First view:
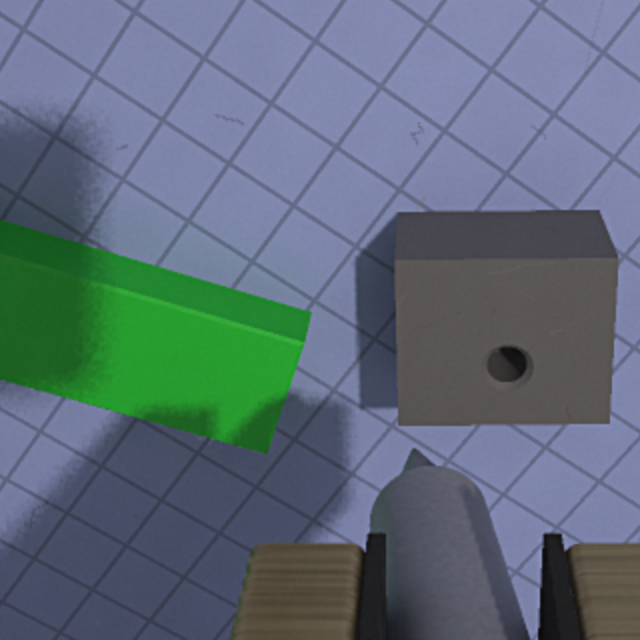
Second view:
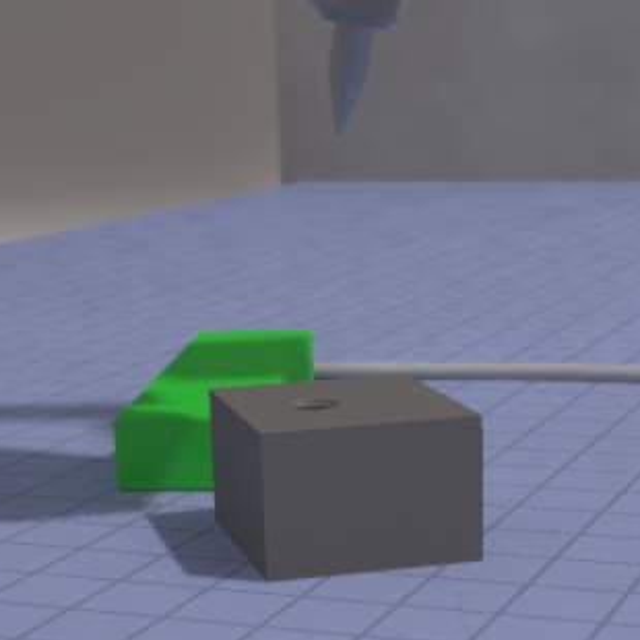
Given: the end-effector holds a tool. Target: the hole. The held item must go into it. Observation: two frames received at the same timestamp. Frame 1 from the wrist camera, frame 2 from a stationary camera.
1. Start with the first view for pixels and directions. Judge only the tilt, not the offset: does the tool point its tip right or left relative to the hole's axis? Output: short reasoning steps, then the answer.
Tip at (414, 451)
30 mm back along its center line: (443, 586)
If it were straight, that would be at (410, 626)
The difference has a component of 35.7 px right
At about 9.88 px/mm, that's 35.7 / 9.88 = 3.6 mm
Its back end leans asin(3.6 / 30) = 7° that way, so its tip points left
Final answer: left
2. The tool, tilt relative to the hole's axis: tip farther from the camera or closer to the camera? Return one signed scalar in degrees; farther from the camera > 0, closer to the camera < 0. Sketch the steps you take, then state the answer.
Tip at (414, 451)
30 mm back along its center line: (443, 586)
If it were straight, that would be at (410, 626)
The difference has a component of 34.2 px closer to the camera
At about 7.93 px/mm, that's 34.2 / 7.93 = 4.3 mm
Its back end leans asin(4.3 / 30) = 8° that way, so its tip points farther from the camera
Final answer: +8
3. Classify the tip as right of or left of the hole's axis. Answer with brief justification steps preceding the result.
Tip at (414, 451), hole at (507, 367)
Gap along the axis ≈ 35.9 mm
Pushed straight in, it lands at (417, 318)
Its miss has a component of 86.8 px left
Scale that way ≈ 6.13 px/mm
Offset = 86.8 / 6.13 = 14.2 mm
Final answer: left
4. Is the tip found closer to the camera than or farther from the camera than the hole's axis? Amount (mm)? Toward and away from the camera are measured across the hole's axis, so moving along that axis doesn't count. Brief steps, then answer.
The first view: tip at (414, 451), hole at (507, 367)
The second view: tip at (338, 134), hole at (309, 403)
Let g be the gap along the axis, d the offset away from the first view's camera, and s the offset to the right in the first view
s ≈ -14.2 mm
In the first view it looks 8.9 mm out along the axis: 0.51 g + 0.86 d + 0.07 s = 8.9
In the second view it looks 38.4 mm out along the axis: 0.98 g - 0.05 d - 0.18 s = 38.4
Solving: g = 36.1 mm, d = -9.9 mm
Final answer: 9.9 mm closer
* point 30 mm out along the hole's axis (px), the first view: (522, 481)
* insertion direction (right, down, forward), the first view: [-0.01, -0.33, 0.94]
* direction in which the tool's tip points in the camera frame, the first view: [-0.12, -0.18, 0.98]
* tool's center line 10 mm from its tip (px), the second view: (349, 62)
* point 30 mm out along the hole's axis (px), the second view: (302, 185)
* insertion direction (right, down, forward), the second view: [0.03, 0.95, 0.30]
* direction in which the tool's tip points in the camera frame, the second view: [-0.14, 0.92, 0.36]
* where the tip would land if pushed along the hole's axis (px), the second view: (345, 382)
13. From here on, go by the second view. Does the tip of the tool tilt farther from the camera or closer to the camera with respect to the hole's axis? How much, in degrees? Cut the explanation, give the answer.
4° farther
